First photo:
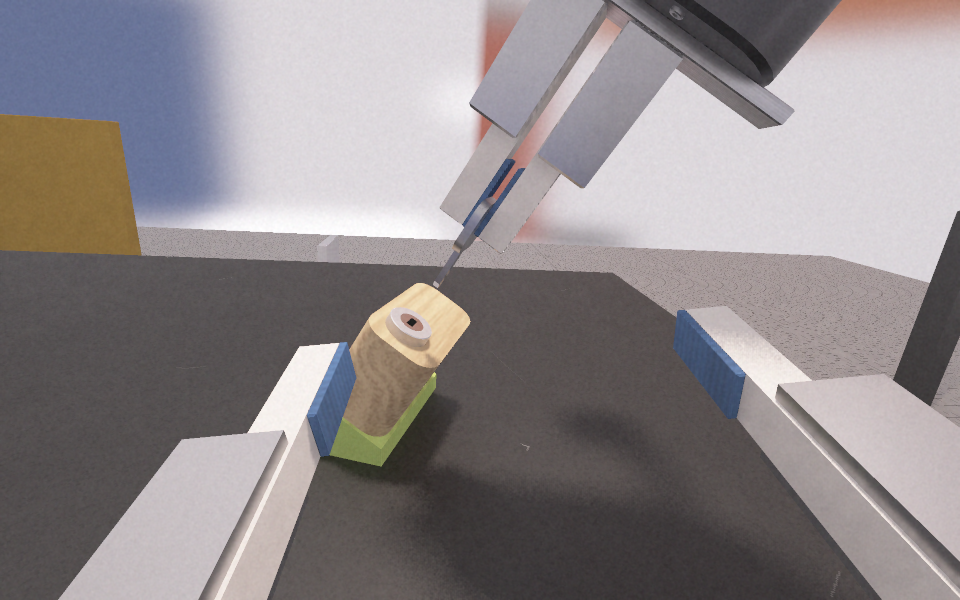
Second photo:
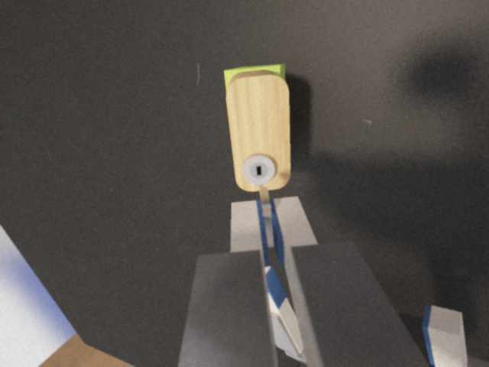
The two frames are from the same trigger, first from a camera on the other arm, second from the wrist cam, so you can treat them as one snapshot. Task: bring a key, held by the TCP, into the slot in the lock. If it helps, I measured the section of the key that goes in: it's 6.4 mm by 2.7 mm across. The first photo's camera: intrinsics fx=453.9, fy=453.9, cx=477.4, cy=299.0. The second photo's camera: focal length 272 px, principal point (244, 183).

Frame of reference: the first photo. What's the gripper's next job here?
It's lined up and straight, so push it straight in.
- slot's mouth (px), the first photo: (411, 322)
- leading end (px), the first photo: (435, 285)
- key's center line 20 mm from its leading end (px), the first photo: (458, 251)
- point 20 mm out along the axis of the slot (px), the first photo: (433, 290)
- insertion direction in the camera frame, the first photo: [-0.55, 0.75, 0.37]
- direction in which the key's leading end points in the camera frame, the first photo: [-0.54, 0.76, 0.37]
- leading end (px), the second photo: (261, 185)
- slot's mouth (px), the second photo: (259, 170)
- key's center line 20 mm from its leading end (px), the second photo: (263, 202)
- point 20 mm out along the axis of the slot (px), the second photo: (261, 183)
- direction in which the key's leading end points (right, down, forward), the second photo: [-0.02, -0.44, 0.90]
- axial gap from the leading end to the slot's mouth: 22.5 mm
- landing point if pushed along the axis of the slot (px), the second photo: (258, 170)
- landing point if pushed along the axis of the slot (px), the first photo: (411, 322)
